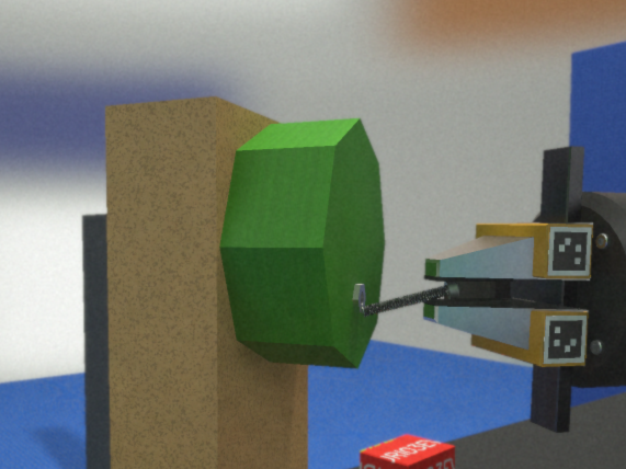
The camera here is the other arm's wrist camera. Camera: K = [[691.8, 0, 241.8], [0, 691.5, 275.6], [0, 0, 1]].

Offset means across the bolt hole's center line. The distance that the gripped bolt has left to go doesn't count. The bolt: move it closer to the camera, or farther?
Farther
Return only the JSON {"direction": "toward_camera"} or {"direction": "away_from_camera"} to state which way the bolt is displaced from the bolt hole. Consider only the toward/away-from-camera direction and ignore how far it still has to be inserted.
{"direction": "toward_camera"}
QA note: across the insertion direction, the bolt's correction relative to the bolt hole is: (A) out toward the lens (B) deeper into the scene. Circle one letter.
B
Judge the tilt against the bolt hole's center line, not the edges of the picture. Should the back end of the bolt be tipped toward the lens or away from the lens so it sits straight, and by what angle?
Toward the lens, 20°
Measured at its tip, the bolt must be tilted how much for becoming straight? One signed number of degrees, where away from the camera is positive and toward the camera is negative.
+20°
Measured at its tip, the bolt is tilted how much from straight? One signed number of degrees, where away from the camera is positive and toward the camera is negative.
-20°
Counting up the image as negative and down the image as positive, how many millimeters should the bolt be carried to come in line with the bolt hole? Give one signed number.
-4.6 mm
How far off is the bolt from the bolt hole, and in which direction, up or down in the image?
4.6 mm down
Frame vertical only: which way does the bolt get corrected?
Toward the top
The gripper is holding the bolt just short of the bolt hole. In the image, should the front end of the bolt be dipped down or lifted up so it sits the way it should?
up
